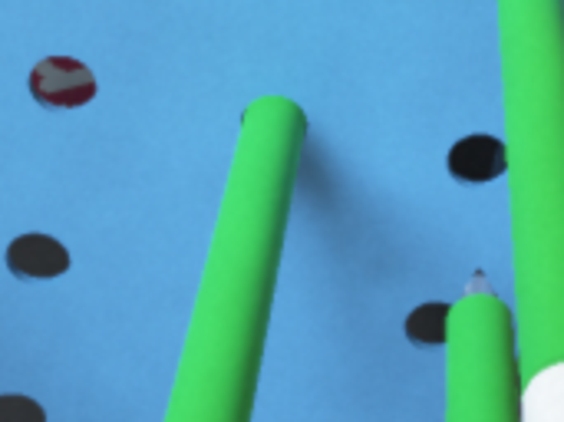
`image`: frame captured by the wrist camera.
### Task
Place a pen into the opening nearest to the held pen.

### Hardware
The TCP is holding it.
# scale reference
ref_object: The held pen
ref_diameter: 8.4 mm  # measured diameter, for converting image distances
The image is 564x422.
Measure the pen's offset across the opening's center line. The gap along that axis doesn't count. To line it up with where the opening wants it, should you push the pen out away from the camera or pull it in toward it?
Pull in
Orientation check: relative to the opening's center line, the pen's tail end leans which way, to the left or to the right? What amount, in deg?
0°
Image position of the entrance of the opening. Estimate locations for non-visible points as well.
(479, 161)
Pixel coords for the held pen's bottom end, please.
(479, 270)
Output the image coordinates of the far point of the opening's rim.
(480, 189)
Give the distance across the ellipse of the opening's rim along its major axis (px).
65 px
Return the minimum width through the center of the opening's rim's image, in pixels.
56 px
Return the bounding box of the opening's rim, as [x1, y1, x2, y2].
[446, 133, 511, 189]
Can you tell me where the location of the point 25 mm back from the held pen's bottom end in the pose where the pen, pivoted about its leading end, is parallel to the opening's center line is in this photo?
(482, 404)
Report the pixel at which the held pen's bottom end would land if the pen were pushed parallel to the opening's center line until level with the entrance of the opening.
(477, 220)
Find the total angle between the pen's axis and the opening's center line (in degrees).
0°
